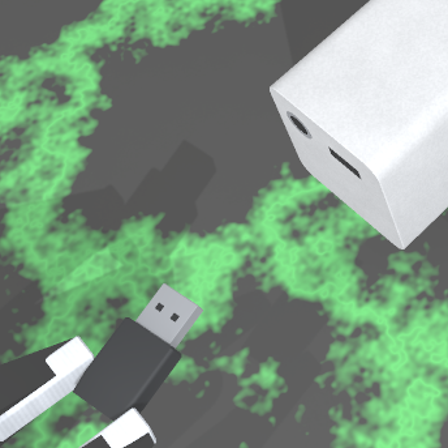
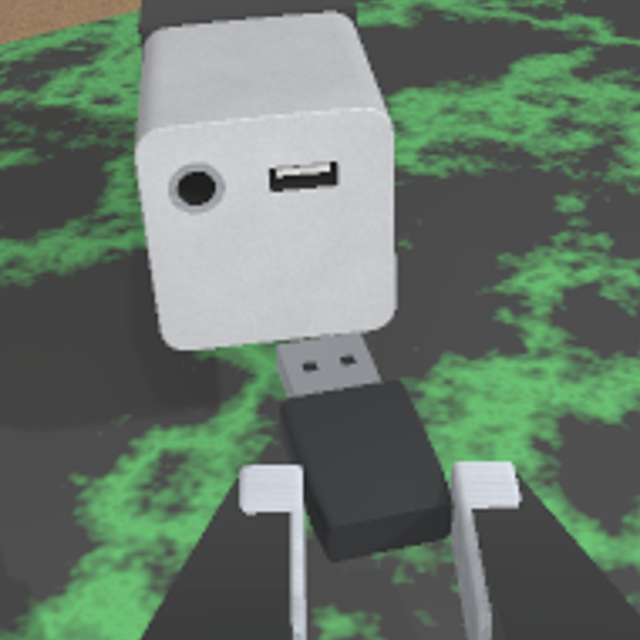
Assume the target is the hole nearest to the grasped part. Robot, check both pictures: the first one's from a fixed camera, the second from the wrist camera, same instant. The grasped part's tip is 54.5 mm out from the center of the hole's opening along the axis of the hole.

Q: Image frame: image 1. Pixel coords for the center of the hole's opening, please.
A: (344, 163)

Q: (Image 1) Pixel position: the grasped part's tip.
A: (183, 296)

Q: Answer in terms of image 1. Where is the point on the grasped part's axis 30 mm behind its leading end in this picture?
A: (110, 395)

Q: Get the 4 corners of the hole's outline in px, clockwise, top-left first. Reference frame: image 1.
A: (327, 146), (358, 171), (361, 180), (331, 155)

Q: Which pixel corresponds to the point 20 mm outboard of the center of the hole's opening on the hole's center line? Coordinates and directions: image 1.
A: (290, 212)

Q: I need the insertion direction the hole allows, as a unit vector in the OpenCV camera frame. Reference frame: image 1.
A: [0.67, -0.63, 0.39]

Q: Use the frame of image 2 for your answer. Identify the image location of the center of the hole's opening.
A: (303, 177)

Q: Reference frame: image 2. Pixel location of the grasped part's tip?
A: (317, 348)

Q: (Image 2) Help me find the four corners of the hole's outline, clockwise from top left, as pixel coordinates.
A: (268, 168), (338, 161), (339, 185), (270, 192)

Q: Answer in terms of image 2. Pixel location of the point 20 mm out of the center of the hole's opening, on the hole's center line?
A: (314, 229)

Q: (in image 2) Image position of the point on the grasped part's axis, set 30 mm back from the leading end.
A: (380, 506)

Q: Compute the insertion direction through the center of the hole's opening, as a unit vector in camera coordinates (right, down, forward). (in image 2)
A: [-0.18, -0.72, 0.67]

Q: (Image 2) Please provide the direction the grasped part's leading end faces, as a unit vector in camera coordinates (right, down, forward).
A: [-0.32, -0.78, 0.53]

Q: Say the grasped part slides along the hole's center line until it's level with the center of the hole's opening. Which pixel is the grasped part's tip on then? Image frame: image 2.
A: (287, 178)

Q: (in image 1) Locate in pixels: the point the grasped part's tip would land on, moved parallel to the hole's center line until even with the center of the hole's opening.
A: (337, 156)

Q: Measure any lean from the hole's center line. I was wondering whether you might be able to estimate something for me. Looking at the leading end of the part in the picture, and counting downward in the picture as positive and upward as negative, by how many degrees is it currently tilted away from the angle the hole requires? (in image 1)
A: -12°

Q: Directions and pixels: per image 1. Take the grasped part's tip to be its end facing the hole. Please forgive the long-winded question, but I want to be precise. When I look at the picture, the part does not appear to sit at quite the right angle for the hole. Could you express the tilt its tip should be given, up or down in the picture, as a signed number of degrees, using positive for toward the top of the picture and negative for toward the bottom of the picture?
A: -12°

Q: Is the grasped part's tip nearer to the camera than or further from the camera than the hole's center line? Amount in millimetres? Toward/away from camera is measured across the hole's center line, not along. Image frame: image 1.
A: further, 1.5 mm

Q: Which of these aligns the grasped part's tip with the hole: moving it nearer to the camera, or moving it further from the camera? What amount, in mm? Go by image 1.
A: nearer, 1.5 mm
